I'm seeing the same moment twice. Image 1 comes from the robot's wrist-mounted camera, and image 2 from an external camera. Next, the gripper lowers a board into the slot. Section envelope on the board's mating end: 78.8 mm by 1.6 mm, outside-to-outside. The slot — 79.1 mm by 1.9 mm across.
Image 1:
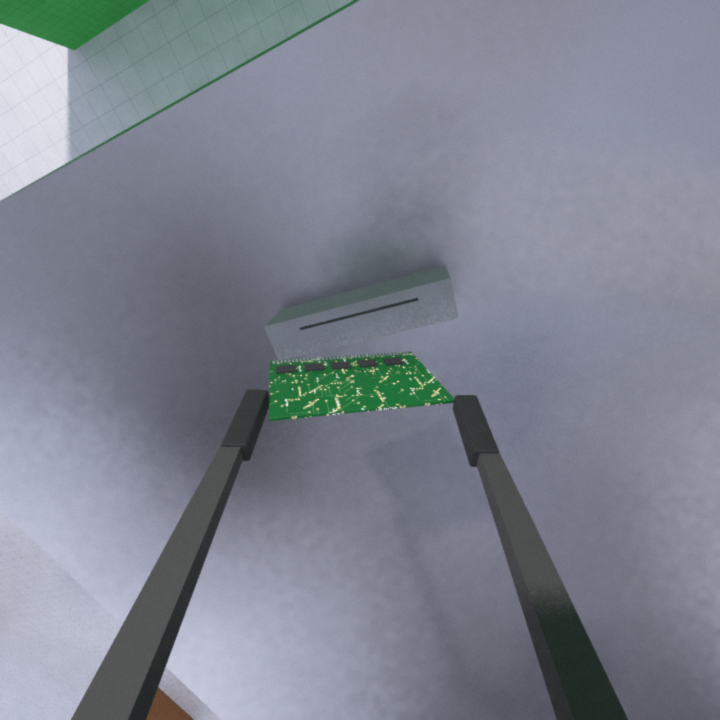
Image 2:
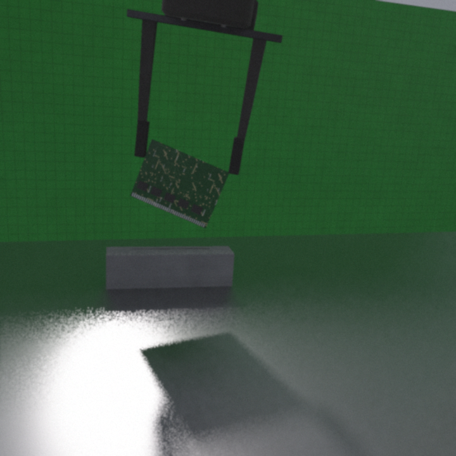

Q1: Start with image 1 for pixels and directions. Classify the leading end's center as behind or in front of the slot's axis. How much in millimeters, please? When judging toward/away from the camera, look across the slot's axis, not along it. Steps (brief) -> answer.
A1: Image 1: leading end at (343, 357), slot at (356, 314)
Image 2: leading end at (168, 212), slot at (171, 248)
Let g be the gap along the axis, d the offset away from image 1's camera, and s the offset to the right in image 1
s ≈ 1.2 mm
In image 1 it looks 24.5 mm out along the axis: 0.36 g + 0.93 d - 0.01 s = 24.5
In image 2 it looks 35.0 mm out along the axis: 0.95 g - 0.27 d - 0.15 s = 35.0
Solving: g = 40.1 mm, d = 10.8 mm
Answer: 10.8 mm behind
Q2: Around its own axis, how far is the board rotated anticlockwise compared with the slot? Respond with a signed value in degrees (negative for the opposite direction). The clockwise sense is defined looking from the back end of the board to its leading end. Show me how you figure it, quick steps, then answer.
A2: Across its leading end, its midline runs from (273, 361) to (407, 352)
Matched to the slot, that would run from (278, 381) to (406, 333)
So it's rolled about 18° clockwise
Answer: -18
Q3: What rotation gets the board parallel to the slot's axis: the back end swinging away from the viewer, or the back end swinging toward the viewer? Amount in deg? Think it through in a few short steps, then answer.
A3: Leading end at (343, 357)
50 mm back along its center line: (362, 400)
If it were straight, that would be at (324, 407)
The difference has a component of 16.0 px toward the viewer
At about 1.92 px/mm, that's 16.0 / 1.92 = 8.3 mm
Its back end leans asin(8.3 / 50) = 10° that way, so its leading end points away from the viewer
Answer: 10° away
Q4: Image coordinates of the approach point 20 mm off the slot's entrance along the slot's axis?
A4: (352, 326)
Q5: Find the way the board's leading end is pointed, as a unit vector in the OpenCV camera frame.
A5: [-0.22, -0.38, 0.90]
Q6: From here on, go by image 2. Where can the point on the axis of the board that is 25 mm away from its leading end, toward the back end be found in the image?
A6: (177, 188)
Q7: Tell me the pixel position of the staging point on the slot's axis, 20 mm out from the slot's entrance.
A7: (171, 229)
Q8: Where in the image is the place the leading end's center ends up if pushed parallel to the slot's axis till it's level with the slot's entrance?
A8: (166, 251)
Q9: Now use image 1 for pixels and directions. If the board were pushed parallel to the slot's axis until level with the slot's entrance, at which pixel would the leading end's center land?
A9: (353, 330)
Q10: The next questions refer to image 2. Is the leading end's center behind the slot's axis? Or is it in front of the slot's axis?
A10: in front
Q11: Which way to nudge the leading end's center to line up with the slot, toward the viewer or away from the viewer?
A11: away
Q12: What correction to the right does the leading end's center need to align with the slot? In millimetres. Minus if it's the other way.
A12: 4.3
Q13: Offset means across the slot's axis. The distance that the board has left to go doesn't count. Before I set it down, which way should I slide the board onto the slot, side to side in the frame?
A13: Right
